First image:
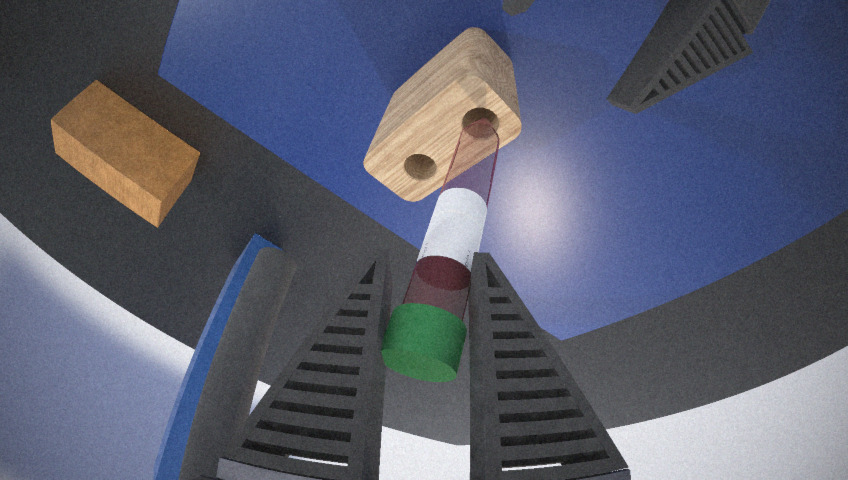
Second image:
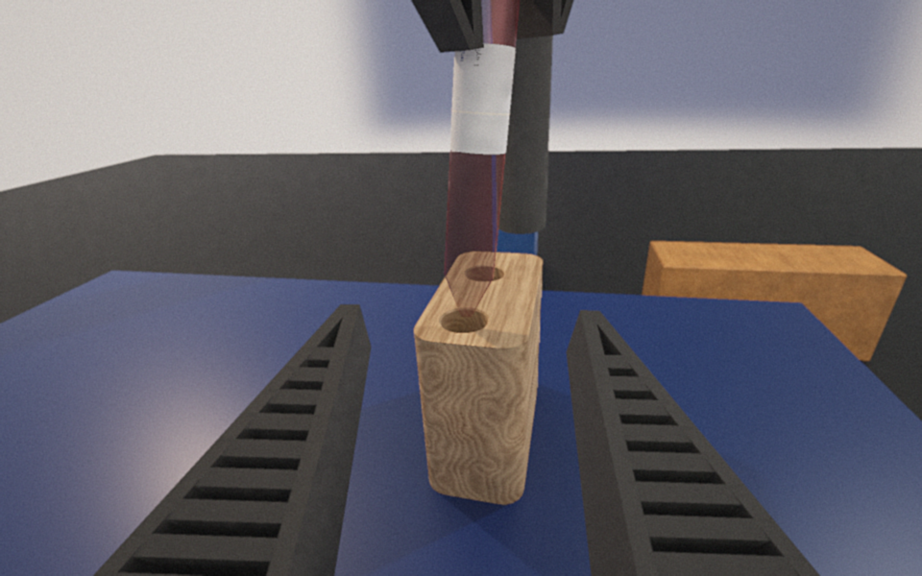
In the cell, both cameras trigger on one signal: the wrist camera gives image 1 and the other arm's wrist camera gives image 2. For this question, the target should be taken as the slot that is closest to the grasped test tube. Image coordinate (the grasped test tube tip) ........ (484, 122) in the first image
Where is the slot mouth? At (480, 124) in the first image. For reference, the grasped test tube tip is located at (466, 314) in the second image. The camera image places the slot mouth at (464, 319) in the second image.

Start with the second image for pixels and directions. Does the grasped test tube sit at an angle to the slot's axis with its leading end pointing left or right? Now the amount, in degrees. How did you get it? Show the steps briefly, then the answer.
Leading end at (466, 314)
50 mm back along its center line: (476, 176)
If it were straight, that would be at (460, 178)
The difference has a component of 15.6 px right
At about 3.11 px/mm, that's 15.6 / 3.11 = 5.0 mm
Its tail end leans asin(5.0 / 50) = 6° that way, so its leading end points left
=> 6 degrees left

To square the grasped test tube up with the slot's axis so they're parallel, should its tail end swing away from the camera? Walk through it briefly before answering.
Leading end at (466, 314)
50 mm back along its center line: (476, 176)
If it were straight, that would be at (460, 178)
The difference has a component of 2.1 px away from the camera
At about 0.7 px/mm, that's 2.1 / 0.7 = 3.0 mm
Its tail end leans asin(3.0 / 50) = 3° that way, so its leading end points toward the camera
=> No

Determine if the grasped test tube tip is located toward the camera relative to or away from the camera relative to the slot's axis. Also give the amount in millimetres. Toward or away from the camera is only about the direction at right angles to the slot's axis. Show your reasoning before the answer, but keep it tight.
The second image: leading end at (466, 314), slot at (464, 319)
The first image: leading end at (484, 122), slot at (480, 124)
Let g be the gap along the axis, d the offset away from the second image's camera, and s the offset to the right in the second image
s ≈ 0.8 mm
In the second image it looks 1.8 mm out along the axis: 0.86 g + 0.51 d = 1.8
In the first image it looks 1.7 mm across the axis (right is positive): -0.55 d - 0.84 s = 1.7
Solving: g = 4.7 mm, d = -4.3 mm
=> 4.3 mm toward

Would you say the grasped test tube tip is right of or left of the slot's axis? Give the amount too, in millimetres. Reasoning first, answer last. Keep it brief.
Leading end at (466, 314), slot at (464, 319)
Gap along the axis ≈ 4.6 mm
Pushed straight in, it lands at (466, 325)
Its miss has a component of 2.3 px right
Scale that way ≈ 2.66 px/mm
Offset = 2.3 / 2.66 = 0.9 mm
=> 0.9 mm right
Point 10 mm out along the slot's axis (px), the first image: (480, 135)
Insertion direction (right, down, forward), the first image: [0.14, -0.76, 0.64]
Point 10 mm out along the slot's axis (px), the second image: (463, 296)
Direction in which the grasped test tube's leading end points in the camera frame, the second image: [-0.06, 0.92, 0.39]
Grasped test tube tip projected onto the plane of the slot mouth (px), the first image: (484, 117)
